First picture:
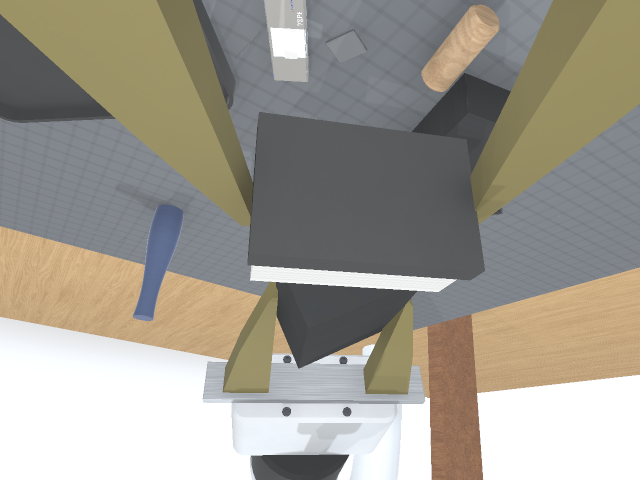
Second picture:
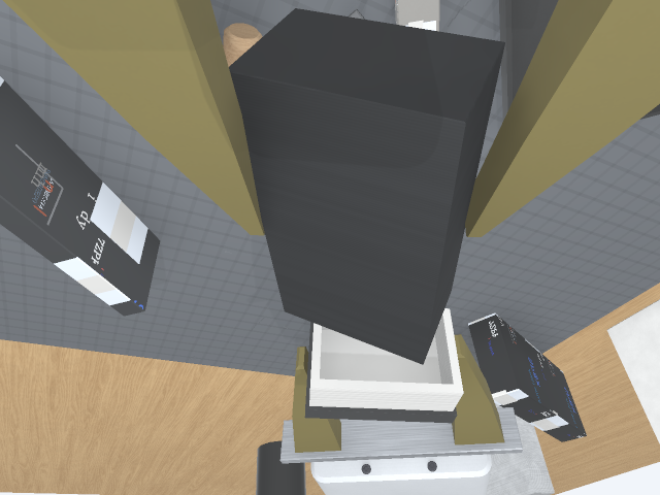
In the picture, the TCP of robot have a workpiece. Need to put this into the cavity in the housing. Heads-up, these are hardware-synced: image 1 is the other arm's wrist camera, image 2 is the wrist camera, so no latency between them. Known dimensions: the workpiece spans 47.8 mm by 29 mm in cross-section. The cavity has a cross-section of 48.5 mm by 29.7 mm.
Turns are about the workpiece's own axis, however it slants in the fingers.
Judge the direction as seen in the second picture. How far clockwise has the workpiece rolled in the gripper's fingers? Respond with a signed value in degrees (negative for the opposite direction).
+24
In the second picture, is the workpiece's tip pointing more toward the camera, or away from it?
Away
